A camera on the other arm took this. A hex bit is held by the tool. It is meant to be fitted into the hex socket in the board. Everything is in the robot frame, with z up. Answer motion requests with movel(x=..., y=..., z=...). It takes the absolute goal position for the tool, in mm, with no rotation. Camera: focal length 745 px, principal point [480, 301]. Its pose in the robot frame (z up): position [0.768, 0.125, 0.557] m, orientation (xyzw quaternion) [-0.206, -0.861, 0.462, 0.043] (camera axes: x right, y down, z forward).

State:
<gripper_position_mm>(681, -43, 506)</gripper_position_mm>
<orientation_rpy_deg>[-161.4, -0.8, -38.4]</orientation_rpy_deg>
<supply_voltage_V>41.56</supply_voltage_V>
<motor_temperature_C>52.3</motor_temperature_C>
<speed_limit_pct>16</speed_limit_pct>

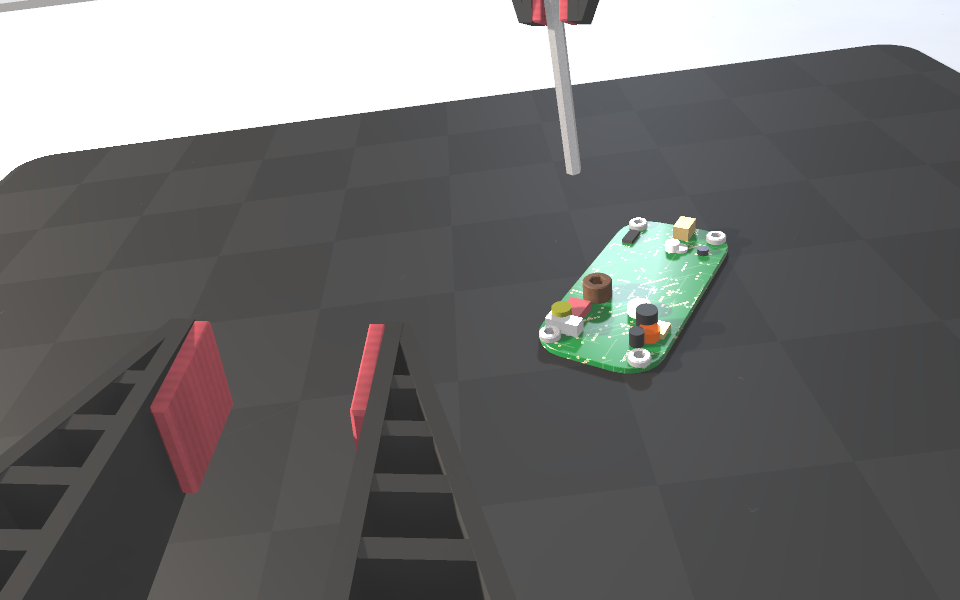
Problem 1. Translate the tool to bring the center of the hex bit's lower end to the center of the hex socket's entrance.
movel(x=671, y=-50, z=462)
